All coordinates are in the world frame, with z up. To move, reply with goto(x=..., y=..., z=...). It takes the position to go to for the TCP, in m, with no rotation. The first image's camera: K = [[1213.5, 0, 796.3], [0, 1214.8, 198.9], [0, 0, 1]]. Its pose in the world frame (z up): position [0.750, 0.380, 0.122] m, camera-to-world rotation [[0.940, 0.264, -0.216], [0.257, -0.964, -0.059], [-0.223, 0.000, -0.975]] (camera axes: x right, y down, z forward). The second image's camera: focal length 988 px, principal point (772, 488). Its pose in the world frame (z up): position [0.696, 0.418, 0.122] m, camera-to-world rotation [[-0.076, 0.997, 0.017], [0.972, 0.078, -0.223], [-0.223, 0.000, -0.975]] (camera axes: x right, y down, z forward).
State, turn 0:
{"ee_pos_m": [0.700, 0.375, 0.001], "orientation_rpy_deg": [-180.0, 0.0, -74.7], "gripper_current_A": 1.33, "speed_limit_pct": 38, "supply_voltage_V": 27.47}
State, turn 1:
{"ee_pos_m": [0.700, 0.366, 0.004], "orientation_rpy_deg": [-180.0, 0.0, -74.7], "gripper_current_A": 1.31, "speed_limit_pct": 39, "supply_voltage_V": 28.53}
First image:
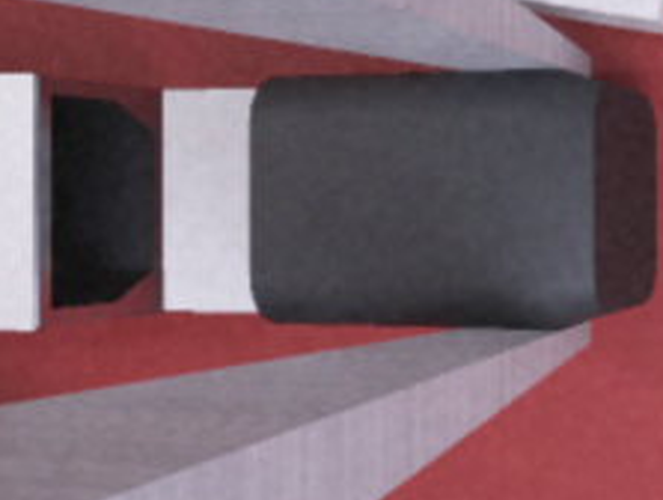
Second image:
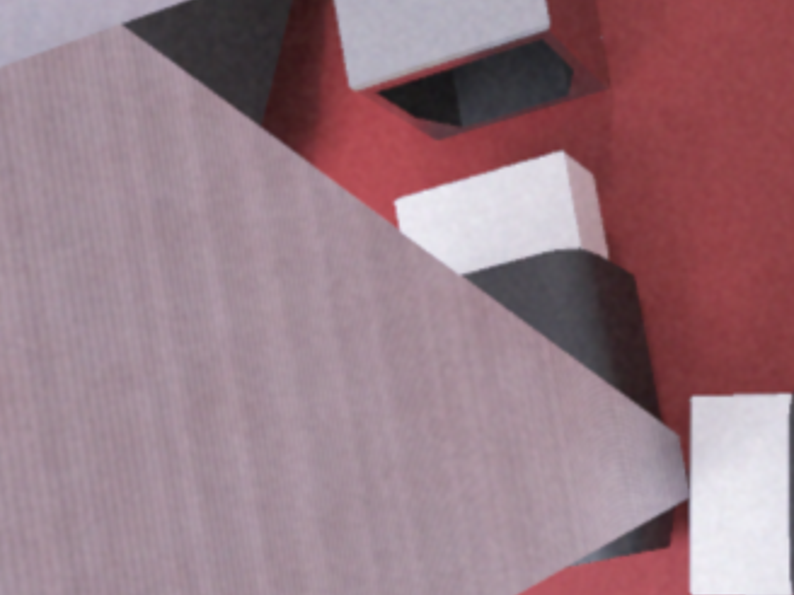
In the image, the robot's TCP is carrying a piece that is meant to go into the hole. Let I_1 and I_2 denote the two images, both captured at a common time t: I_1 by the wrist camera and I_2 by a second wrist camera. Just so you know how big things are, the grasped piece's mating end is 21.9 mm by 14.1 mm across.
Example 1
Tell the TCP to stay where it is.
goto(x=0.700, y=0.366, z=0.004)
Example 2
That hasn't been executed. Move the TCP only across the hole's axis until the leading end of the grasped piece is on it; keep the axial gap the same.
goto(x=0.700, y=0.366, z=0.004)
